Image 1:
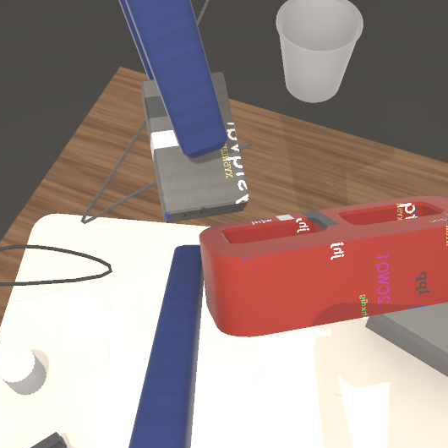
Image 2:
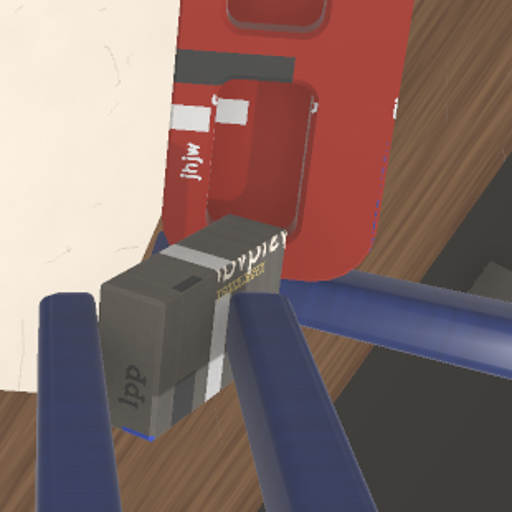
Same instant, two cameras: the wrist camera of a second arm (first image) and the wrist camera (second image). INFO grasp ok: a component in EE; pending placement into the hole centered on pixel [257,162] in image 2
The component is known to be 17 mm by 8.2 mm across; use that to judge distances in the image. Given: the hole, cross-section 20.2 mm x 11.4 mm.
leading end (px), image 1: (206, 212)
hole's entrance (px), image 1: (274, 229)
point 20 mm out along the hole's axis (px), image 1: (266, 134)
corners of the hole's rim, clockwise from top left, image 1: (221, 230), (311, 217), (329, 229), (232, 243)
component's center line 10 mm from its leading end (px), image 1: (197, 166)
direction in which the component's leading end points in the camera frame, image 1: [0.20, 0.96, -0.20]
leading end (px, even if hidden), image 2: (250, 283)
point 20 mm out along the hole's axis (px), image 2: (256, 216)
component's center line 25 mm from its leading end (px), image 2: (142, 353)
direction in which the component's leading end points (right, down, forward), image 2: [0.62, -0.32, 0.72]
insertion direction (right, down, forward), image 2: [0.19, -0.39, 0.90]
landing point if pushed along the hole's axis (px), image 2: (251, 266)
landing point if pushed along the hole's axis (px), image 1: (209, 240)
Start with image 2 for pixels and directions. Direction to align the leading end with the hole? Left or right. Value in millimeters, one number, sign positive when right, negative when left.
0.4
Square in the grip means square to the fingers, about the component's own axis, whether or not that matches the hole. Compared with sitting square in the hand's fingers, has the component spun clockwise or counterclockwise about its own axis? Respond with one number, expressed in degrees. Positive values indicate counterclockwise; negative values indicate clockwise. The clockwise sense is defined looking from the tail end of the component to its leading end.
-1
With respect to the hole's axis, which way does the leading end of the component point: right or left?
right
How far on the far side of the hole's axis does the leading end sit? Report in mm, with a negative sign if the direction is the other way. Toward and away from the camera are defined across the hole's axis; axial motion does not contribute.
13.9
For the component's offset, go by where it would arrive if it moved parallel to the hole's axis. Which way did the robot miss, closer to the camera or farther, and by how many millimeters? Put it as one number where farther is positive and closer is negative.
+13.9 mm
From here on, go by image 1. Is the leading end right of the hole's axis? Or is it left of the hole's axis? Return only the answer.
left
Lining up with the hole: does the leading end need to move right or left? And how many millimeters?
right, 13.5 mm
